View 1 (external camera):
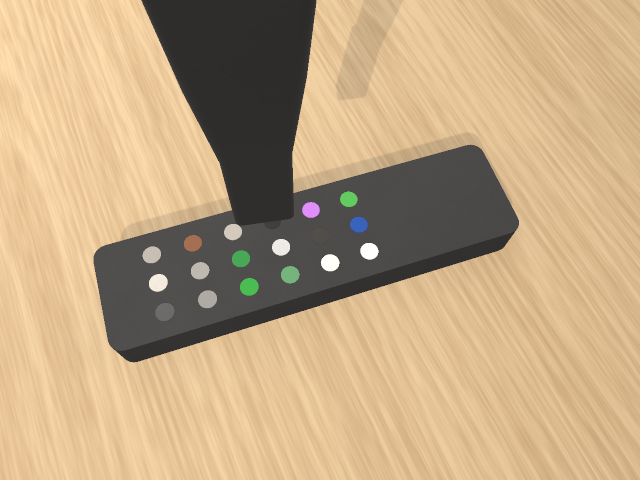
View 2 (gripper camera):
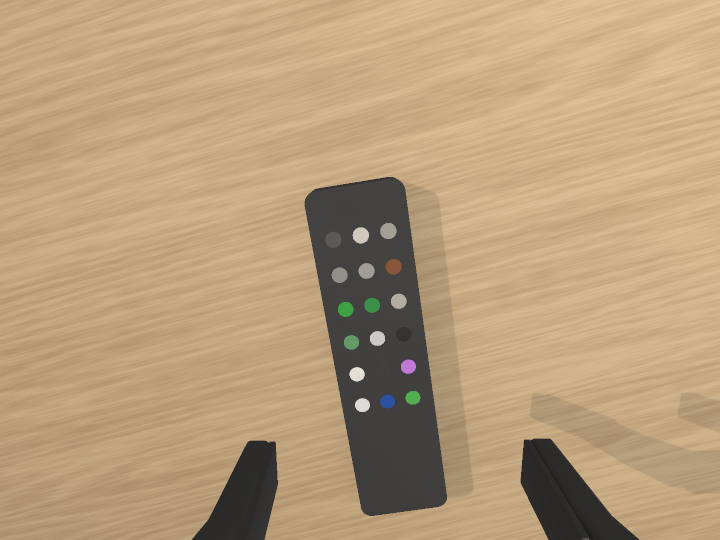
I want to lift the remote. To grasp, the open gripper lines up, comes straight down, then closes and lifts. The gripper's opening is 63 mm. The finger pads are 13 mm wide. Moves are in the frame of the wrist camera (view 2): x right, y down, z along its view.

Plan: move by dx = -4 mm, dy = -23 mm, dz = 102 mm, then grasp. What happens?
It's held firmly, and lifts cleanly.

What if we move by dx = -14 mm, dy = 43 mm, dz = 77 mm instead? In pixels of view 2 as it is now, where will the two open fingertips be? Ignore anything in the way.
(275, 491) and (426, 490)

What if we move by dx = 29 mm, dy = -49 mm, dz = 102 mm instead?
(376, 270) and (510, 269)
